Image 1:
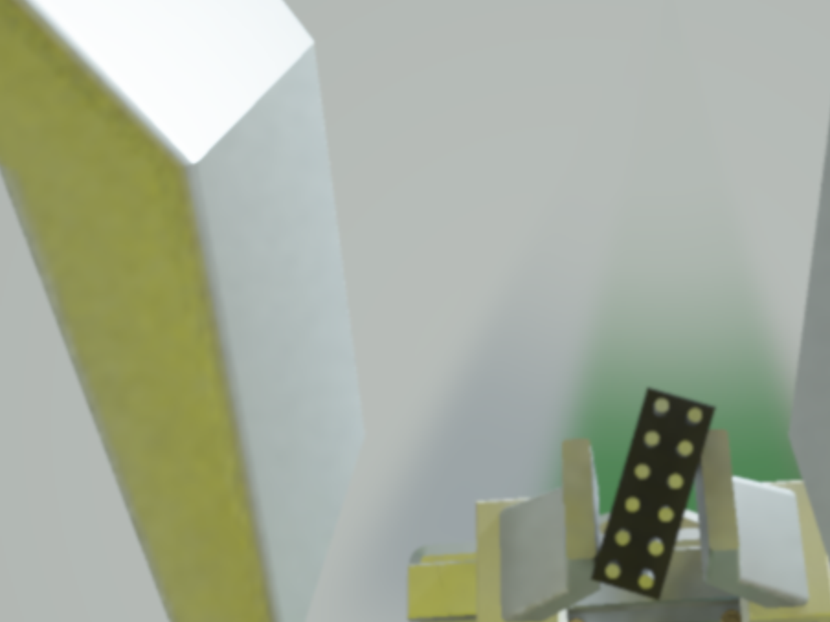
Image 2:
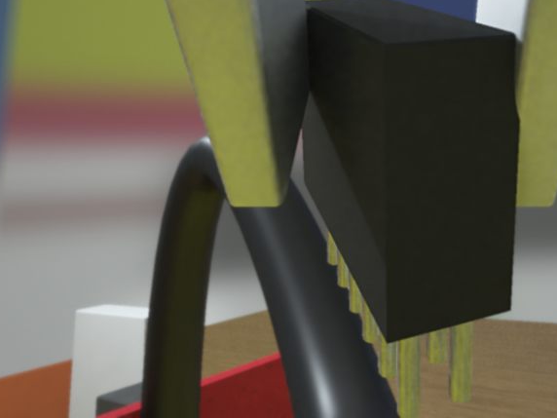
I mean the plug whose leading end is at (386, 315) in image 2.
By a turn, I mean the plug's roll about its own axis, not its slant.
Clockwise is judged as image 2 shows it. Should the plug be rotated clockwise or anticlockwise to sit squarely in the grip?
clockwise
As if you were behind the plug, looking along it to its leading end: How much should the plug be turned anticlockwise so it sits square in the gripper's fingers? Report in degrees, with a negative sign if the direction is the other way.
-20
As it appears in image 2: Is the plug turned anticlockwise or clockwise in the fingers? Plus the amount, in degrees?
20° anticlockwise
